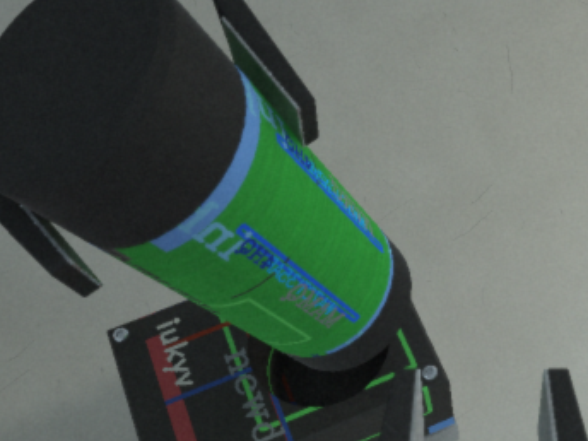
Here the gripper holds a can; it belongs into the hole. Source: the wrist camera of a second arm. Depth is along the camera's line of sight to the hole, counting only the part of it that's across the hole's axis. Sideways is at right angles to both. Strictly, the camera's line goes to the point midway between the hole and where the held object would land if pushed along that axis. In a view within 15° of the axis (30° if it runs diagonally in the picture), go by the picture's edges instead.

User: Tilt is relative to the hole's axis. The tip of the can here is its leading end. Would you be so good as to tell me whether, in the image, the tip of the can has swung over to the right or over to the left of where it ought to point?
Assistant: It has swung 17° over to the right.
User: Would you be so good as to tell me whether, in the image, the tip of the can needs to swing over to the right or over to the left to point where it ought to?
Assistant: It needs to swing 17° over to the left.
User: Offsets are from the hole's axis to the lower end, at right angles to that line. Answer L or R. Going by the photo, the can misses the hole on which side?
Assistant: R
